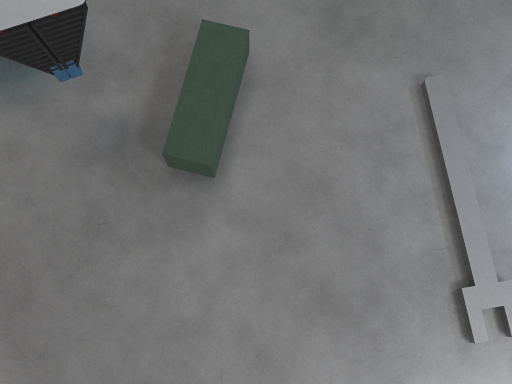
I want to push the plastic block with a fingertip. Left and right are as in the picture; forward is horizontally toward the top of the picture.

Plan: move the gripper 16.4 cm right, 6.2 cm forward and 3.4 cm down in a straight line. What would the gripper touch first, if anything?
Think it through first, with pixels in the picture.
Path of the gripper's tip: [69, 73] to [280, 24]
Height above the table: 6.2 cm to 2.8 cm
After 12.8 cm, a finger hits the plastic block at [217, 45].
Answer: The plastic block
